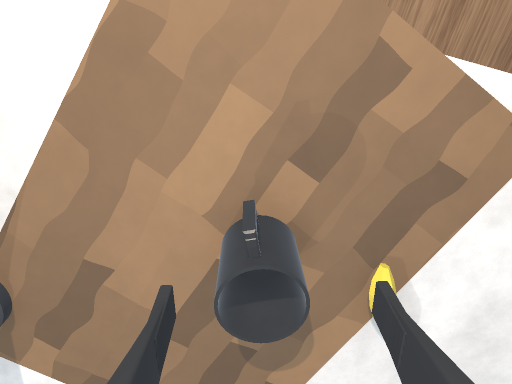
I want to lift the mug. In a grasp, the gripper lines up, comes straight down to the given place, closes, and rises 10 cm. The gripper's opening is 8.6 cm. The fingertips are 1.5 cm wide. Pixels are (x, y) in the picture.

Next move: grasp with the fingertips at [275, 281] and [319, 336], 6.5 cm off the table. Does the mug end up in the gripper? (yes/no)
yes
